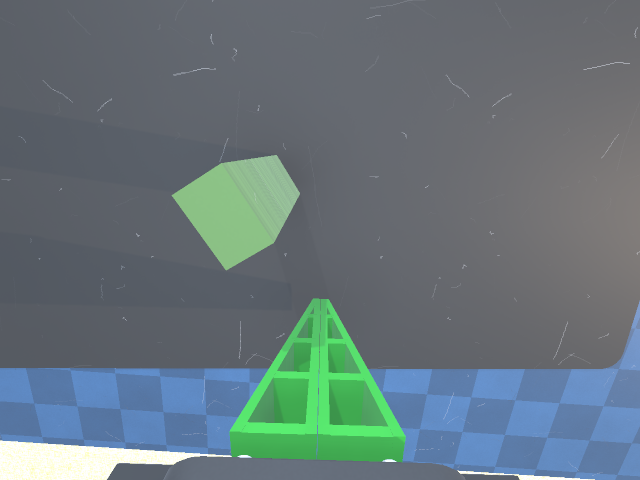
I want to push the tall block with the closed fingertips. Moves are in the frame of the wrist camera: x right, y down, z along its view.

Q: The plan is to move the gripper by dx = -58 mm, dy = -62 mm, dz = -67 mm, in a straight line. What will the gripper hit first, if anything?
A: The tall block

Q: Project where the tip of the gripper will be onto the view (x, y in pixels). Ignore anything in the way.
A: (132, 162)

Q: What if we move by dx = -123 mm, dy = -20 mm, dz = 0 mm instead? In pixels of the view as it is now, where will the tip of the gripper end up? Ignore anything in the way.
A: (86, 273)

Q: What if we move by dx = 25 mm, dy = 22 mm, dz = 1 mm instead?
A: (367, 353)

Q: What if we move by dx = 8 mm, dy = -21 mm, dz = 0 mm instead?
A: (335, 272)
